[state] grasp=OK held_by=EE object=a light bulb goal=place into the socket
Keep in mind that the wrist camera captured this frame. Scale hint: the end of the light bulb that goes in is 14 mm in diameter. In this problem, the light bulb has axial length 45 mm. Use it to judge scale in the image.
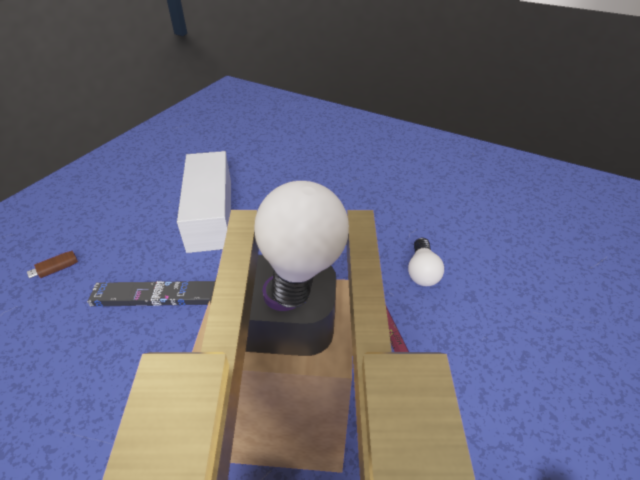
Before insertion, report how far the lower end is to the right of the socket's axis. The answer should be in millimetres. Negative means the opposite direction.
2.4
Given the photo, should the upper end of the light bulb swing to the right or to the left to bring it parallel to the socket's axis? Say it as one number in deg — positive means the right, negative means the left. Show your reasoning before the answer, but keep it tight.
Lower end at (290, 293)
30 mm back along its center line: (301, 230)
If it were straight, that would be at (285, 230)
The difference has a component of 15.8 px to the right
At about 3.26 px/mm, that's 15.8 / 3.26 = 4.8 mm
Its upper end leans asin(4.8 / 30) = 9° that way, so its lower end points to the left
Answer: -9
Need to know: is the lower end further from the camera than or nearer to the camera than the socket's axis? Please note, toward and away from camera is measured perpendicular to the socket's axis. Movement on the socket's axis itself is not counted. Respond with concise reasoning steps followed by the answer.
Lower end at (290, 293), socket at (283, 288)
Gap along the axis ≈ 17.2 mm
Pushed straight in, it lands at (292, 321)
Its miss has a component of 34.0 px nearer to the camera
Scale that way ≈ 2.0 px/mm
Offset = 34.0 / 2.0 = 17.0 mm
Answer: nearer
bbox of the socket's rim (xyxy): [265, 275, 301, 302]
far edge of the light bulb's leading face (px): (288, 278)
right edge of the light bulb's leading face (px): (308, 293)
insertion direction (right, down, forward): [0.00, 0.73, 0.69]
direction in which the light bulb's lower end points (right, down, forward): [-0.16, 0.72, 0.67]
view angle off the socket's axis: 40 degrees
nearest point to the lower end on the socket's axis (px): (280, 259)
